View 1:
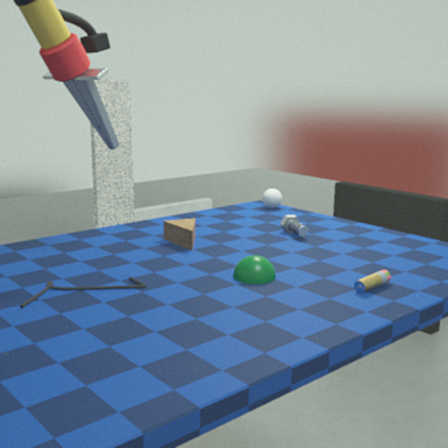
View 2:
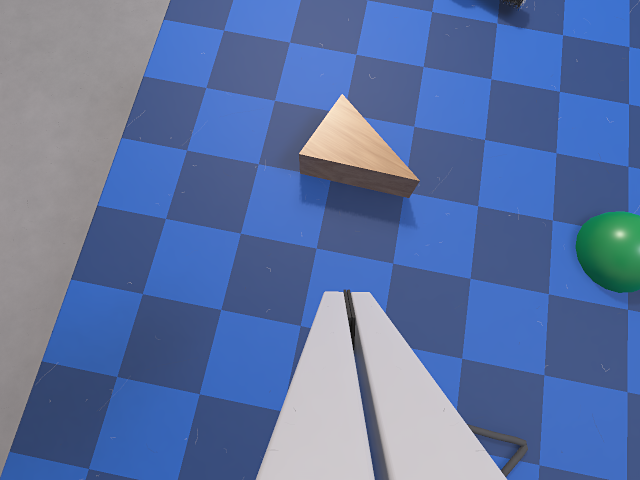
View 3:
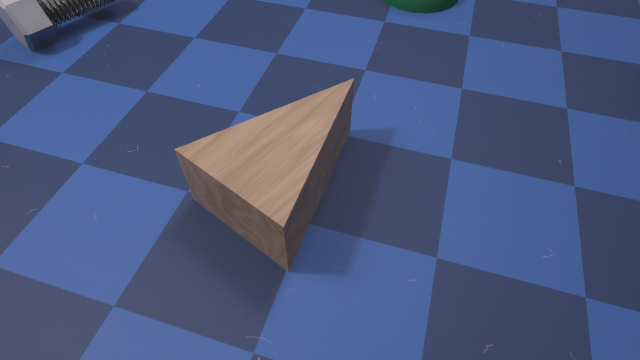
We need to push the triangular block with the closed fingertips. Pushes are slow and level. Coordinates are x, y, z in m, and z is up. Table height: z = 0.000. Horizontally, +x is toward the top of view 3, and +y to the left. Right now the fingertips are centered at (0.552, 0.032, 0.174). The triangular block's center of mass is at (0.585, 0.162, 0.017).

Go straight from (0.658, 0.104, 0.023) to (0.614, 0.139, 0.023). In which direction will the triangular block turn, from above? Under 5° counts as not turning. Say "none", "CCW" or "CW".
none

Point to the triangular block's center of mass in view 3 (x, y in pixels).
(278, 170)
